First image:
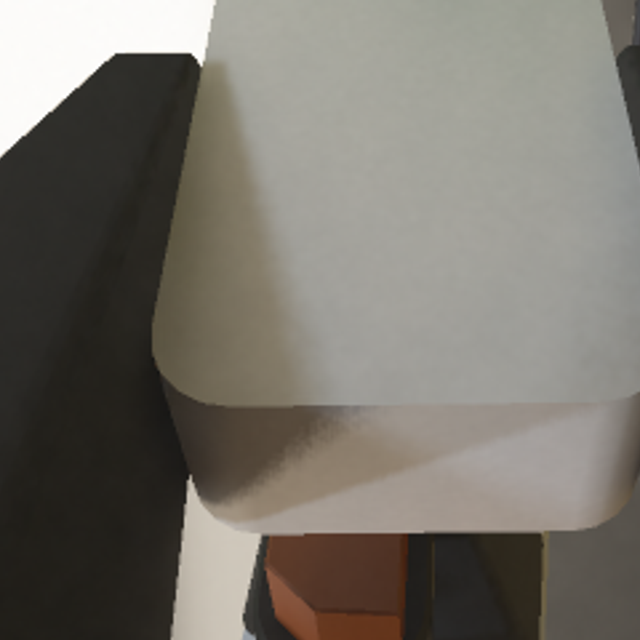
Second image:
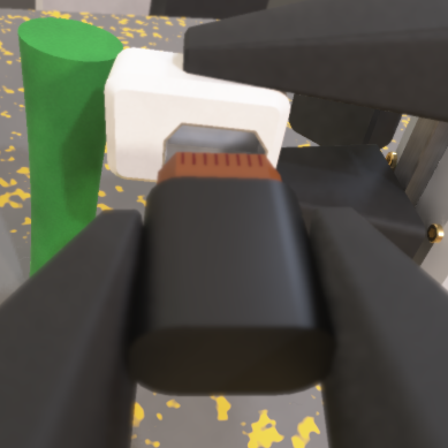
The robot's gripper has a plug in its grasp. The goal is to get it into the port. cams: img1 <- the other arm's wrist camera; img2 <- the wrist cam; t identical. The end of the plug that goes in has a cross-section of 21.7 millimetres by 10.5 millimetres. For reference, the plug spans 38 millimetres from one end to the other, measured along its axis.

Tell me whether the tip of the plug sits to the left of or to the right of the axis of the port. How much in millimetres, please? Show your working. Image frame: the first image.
Tip at (342, 473), port at (430, 331)
Gap along the axis ≈ 20.5 mm
Pushed straight in, it lands at (327, 328)
Its miss has a component of 103.2 px to the left
Scale that way ≈ 14.78 px/mm
Offset = 103.2 / 14.78 = 7.0 mm
Answer: Left, 7.0 mm

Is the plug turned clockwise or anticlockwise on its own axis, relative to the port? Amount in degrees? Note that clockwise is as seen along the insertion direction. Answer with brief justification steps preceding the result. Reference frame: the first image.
Across its tip, its midline runs from (278, 471) to (407, 476)
Matched to the port, that would run from (278, 474) to (407, 473)
So it's rolled about 3° anticlockwise
Answer: Anticlockwise, 3 degrees

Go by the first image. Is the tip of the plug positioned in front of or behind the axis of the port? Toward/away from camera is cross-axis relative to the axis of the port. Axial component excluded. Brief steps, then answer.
The first image: tip at (342, 473), port at (430, 331)
The second image: tip at (219, 177), port at (215, 150)
Let g be the gap along the axis, d the offset away from the first image's camera, and s the offset to the right in the first image
s ≈ -7.0 mm
In the first image it looks 11.4 mm out along the axis: 0.56 g - 0.83 d - 0.07 s = 11.4
In the second image it looks 0.6 mm across the axis (right is positive): -0.98 d - 0.18 s = 0.6
Solving: g = 20.5 mm, d = 0.7 mm
Answer: Behind

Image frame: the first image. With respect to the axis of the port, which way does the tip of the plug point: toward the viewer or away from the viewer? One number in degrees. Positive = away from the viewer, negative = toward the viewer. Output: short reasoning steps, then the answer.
Tip at (342, 473)
30 mm back along its center line: (357, 629)
If it were straight, that would be at (357, 617)
The difference has a component of 11.5 px toward the viewer
At about 10.5 px/mm, that's 11.5 / 10.5 = 1.1 mm
Its back end leans asin(1.1 / 30) = 2° that way, so its tip points away from the viewer
Answer: 2

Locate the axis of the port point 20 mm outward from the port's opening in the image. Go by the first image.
(429, 473)

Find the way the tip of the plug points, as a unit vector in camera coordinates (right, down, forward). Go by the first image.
[-0.02, -0.75, -0.66]

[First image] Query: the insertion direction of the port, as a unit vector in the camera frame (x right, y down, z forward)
[-0.02, -0.73, -0.68]

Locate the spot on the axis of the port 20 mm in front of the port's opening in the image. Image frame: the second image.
(216, 206)

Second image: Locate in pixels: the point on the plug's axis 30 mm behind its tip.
(229, 309)

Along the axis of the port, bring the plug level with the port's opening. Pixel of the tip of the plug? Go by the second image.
(218, 122)
